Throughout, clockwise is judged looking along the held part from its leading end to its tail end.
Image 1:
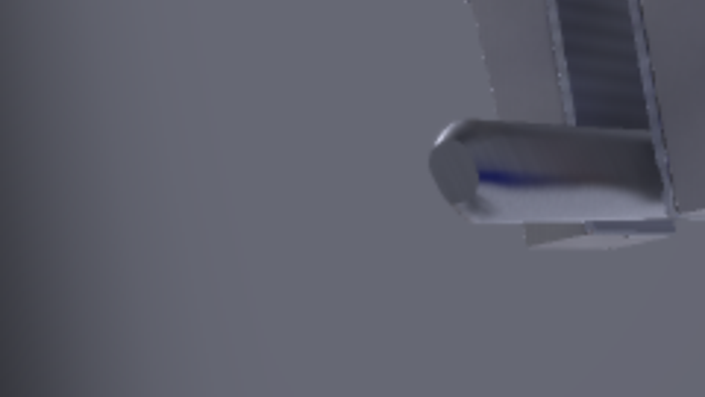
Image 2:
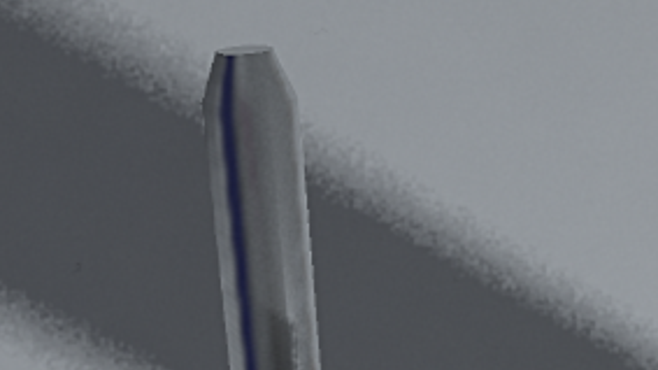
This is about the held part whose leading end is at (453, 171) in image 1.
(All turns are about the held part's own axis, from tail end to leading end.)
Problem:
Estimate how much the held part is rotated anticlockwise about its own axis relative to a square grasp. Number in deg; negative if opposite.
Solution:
+17.0
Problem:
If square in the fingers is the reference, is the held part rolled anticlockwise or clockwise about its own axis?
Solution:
anticlockwise
